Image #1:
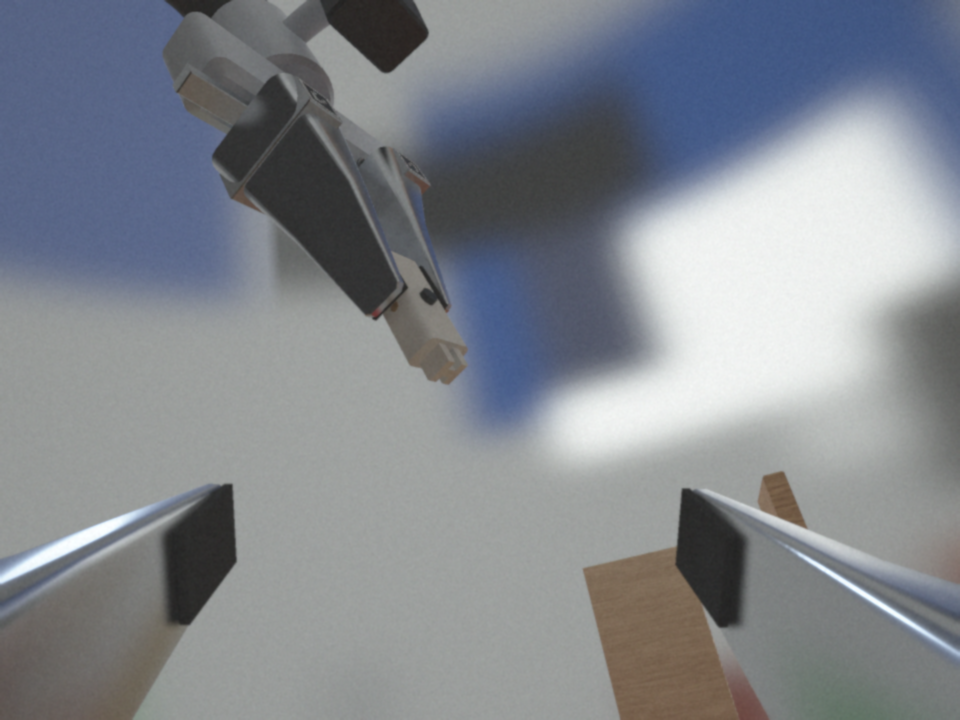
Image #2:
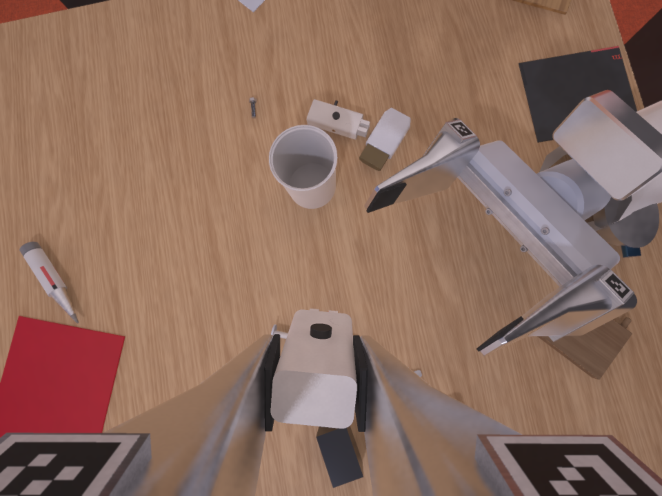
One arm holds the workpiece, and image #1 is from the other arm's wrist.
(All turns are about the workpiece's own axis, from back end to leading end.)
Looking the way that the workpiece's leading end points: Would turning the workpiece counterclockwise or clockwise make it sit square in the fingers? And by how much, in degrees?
4 degrees counterclockwise
